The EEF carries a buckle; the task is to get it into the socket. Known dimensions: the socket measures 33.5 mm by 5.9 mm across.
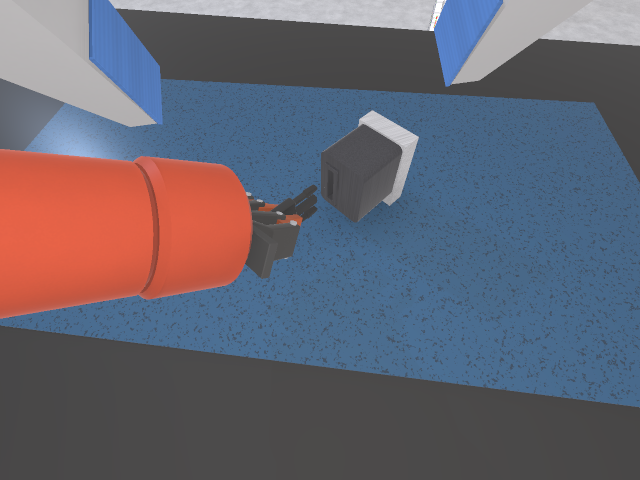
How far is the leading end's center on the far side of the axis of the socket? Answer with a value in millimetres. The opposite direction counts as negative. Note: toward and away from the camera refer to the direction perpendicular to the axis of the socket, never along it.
0
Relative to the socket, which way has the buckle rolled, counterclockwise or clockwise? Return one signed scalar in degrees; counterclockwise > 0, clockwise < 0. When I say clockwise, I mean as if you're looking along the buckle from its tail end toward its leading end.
0
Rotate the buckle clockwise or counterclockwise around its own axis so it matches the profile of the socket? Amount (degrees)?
0 deg
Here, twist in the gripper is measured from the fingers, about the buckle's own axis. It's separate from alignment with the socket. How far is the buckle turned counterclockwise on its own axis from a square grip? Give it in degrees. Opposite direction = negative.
-16
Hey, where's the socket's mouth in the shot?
(330, 185)
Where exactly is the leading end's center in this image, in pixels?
(315, 197)
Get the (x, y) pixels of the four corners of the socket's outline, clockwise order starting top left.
(328, 168), (333, 173), (332, 201), (327, 197)
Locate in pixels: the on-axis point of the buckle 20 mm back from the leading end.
(296, 212)
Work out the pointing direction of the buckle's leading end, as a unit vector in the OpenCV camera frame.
[0.73, -0.57, 0.38]
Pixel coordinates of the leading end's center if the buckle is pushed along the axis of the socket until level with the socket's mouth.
(330, 186)
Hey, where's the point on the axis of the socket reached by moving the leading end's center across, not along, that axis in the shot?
(314, 197)
